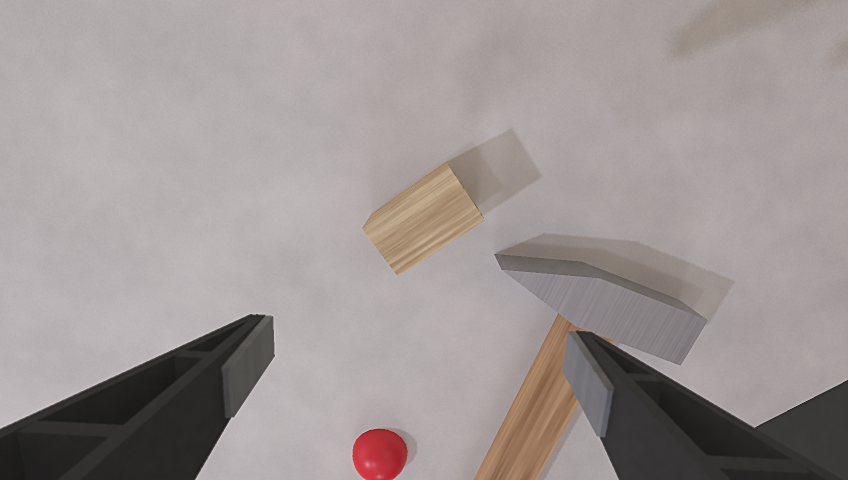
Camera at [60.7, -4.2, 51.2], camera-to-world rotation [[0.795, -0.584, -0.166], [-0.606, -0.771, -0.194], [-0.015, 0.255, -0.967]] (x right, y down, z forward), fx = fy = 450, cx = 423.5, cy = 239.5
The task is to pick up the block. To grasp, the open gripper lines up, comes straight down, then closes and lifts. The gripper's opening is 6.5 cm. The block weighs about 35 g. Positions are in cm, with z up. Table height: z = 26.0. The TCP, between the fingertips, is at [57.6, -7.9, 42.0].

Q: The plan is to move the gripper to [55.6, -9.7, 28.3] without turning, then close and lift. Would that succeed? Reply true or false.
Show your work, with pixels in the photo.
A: Open fingertips: [356, 262] and [477, 269]
Their height above the table: 2.3 cm
Way in: clear.
The fingers overlap it by 1.4 cm from their tips.
They meet a corner or a slope.
That's too steep for friction to hold.
Answer: false
